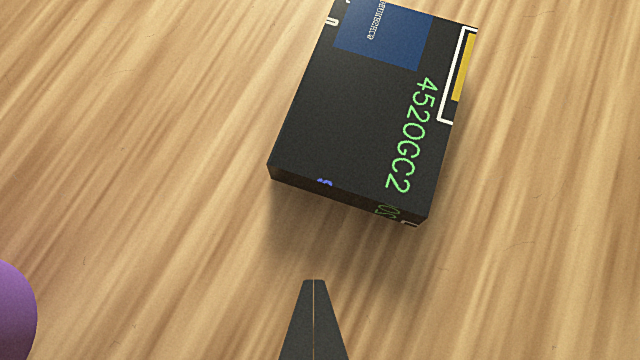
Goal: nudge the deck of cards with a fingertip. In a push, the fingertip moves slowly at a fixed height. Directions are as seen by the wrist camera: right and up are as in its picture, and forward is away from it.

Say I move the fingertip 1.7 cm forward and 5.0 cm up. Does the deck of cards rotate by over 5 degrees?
Yes

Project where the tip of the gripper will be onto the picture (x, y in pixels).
(313, 153)

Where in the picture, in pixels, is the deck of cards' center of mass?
(375, 102)

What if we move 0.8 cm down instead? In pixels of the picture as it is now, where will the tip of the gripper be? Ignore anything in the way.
(313, 304)

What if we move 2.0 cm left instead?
(261, 283)
